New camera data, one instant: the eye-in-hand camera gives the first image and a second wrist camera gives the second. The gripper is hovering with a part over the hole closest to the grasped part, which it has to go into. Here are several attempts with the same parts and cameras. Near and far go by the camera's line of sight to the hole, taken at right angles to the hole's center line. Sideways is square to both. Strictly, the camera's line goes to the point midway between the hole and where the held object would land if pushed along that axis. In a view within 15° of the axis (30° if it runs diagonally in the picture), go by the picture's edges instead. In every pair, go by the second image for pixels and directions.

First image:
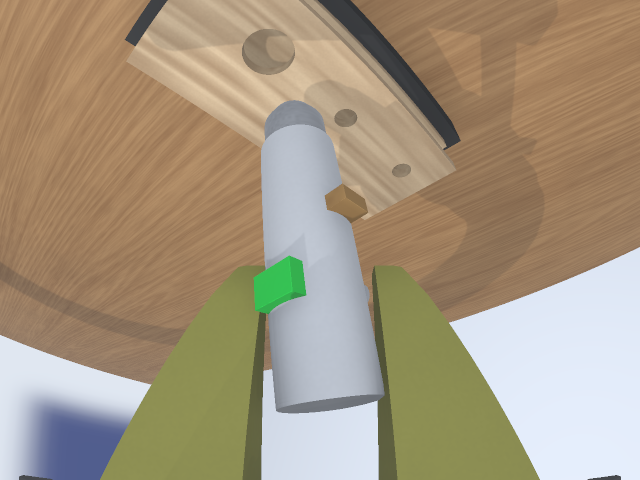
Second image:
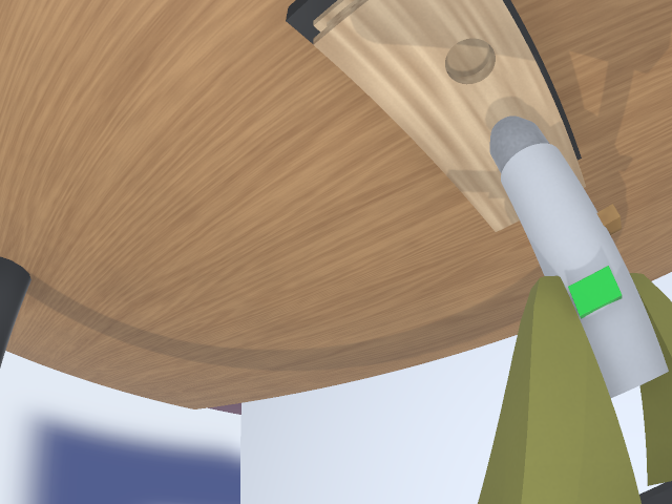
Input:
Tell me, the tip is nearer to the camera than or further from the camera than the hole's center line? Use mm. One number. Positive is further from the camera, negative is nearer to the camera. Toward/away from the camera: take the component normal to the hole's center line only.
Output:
12.1
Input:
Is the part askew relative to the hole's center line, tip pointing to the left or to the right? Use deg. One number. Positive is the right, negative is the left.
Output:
-3
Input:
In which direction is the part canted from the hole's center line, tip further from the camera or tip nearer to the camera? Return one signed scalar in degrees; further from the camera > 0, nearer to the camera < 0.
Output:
-4
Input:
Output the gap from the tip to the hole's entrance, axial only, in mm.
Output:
20.2 mm

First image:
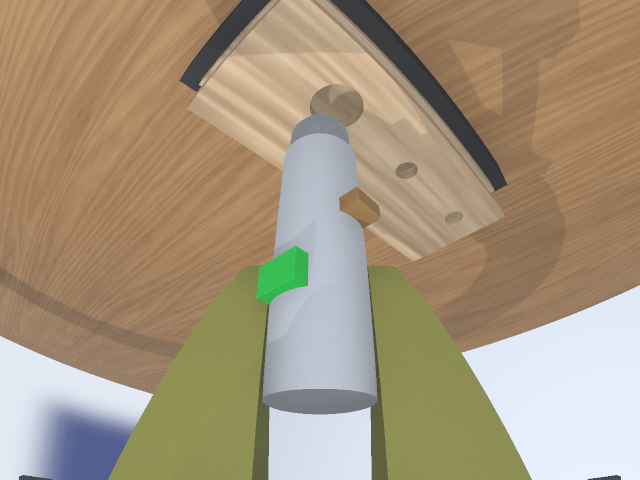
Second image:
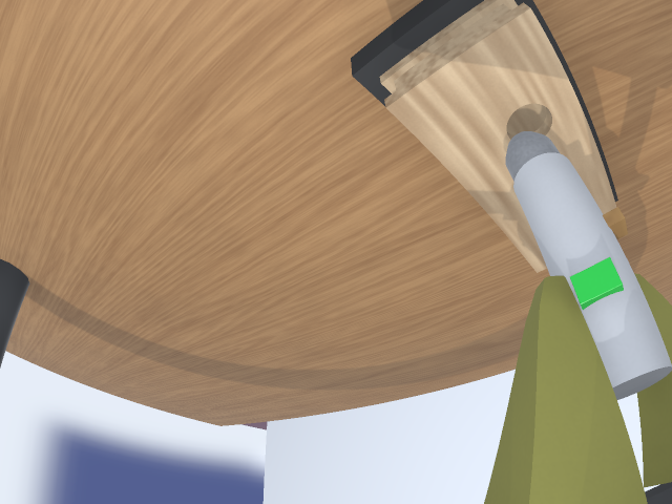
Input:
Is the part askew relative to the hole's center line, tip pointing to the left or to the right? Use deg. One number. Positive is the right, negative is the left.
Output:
-2
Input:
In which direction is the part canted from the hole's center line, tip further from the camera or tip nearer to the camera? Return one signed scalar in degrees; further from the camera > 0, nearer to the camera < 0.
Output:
2
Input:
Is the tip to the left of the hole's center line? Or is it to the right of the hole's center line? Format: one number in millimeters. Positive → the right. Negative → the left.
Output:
-4.9
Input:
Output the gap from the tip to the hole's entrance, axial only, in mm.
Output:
8.8 mm

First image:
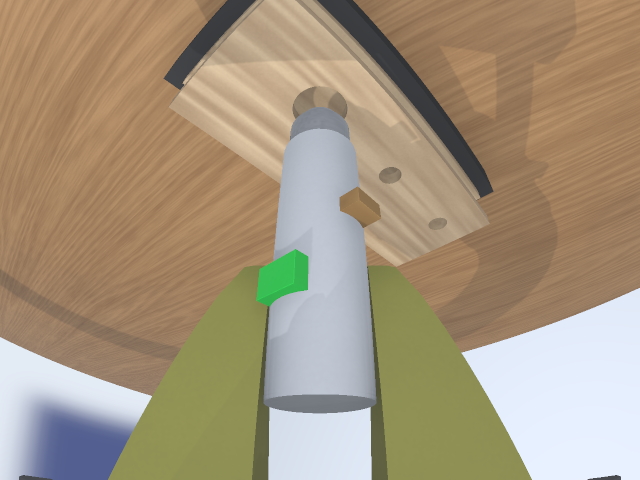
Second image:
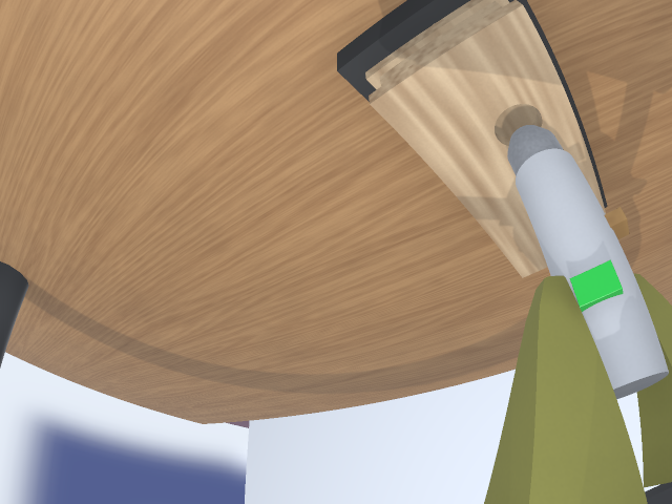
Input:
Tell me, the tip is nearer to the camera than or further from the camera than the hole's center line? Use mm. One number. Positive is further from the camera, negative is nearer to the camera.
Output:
0.0
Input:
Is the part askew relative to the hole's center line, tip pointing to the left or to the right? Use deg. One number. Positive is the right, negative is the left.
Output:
0
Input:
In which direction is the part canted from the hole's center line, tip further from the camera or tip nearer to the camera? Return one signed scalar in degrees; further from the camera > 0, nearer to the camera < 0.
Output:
0
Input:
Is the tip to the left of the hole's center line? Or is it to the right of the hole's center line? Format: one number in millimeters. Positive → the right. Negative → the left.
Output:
0.0
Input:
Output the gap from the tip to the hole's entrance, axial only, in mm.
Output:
6.8 mm
